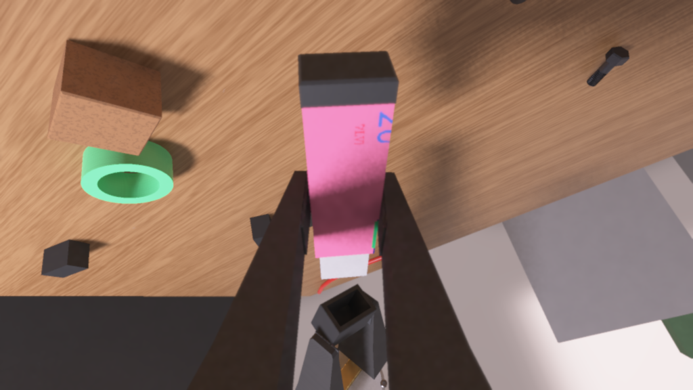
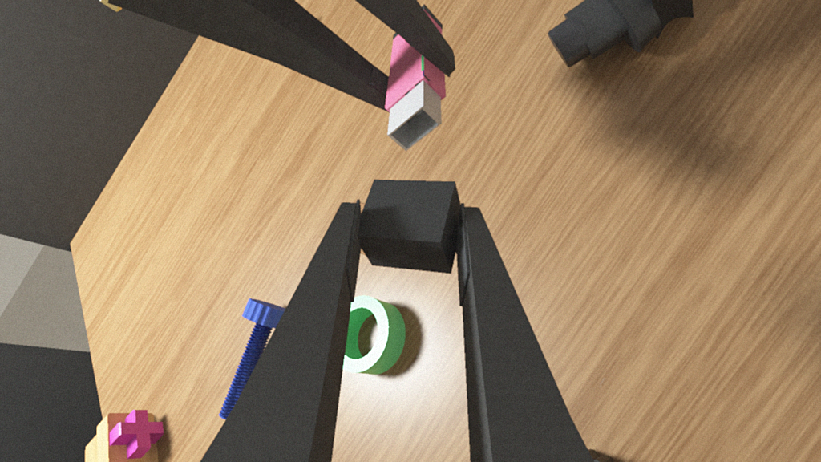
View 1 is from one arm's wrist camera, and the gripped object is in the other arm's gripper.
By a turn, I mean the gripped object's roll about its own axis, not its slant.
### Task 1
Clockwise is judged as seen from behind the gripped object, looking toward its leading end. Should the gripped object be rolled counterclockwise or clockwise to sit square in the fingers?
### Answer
clockwise

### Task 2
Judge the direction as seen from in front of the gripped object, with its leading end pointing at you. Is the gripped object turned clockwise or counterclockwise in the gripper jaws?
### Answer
clockwise

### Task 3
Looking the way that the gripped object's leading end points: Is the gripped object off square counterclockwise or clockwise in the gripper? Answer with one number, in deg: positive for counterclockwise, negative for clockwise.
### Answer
16
